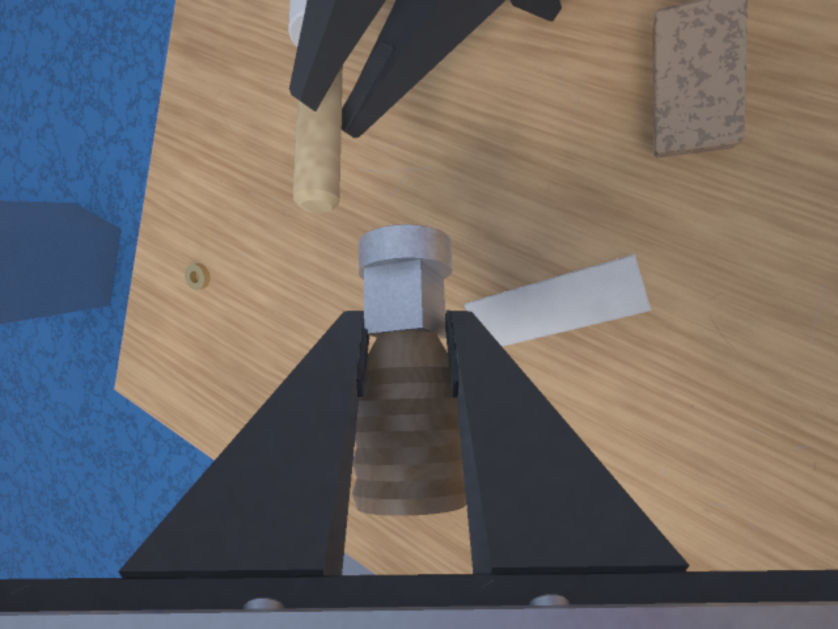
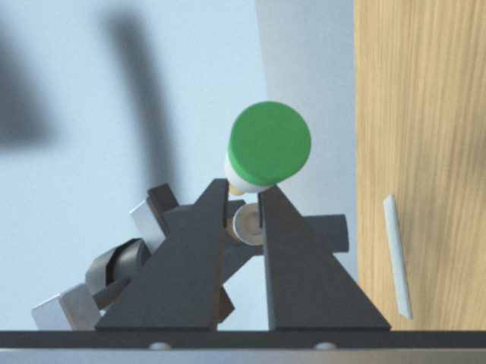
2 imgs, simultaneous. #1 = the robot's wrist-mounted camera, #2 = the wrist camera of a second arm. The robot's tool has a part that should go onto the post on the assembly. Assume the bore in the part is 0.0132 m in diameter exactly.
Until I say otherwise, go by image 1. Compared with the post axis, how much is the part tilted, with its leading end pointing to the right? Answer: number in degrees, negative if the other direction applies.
-1
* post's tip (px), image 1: [316, 206]
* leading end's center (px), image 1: [404, 242]
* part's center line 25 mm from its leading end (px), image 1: [407, 336]
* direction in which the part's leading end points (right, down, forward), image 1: [-0.03, -0.97, 0.22]
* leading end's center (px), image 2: [255, 223]
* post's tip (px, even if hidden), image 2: [237, 185]
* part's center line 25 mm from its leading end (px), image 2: [249, 223]
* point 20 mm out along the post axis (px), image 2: [234, 189]
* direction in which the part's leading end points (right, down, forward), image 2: [0.10, -0.15, -0.98]
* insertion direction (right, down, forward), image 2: [0.11, -0.13, -0.99]
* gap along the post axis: 10 mm
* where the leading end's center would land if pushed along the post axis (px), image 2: [258, 223]
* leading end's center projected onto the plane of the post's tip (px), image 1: [404, 206]
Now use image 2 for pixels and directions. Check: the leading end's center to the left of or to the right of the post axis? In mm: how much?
11 mm right
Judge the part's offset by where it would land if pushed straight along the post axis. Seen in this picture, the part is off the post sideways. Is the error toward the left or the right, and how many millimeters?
Toward the right, 11 mm
